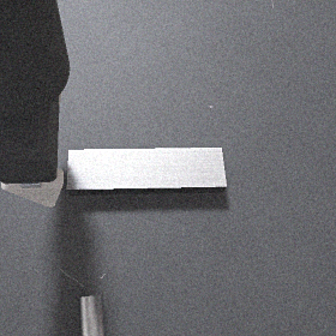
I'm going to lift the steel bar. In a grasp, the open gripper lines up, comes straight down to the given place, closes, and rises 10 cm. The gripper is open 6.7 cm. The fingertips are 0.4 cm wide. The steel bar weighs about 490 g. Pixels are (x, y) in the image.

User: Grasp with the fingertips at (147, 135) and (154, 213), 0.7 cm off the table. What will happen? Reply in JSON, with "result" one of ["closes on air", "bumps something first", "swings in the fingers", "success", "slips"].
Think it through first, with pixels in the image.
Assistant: Way in: clear.
The fingers overlap it by 0.7 cm from their tips.
Width at the pads: 3.3 cm
Once gripped, the pads press on it head-on.
Weight: about 490 g
Center of mass: (145, 171), 0.4 cm horizontally from the middle of where it's gripped
The pads can hold that.
Answer: {"result": "success"}
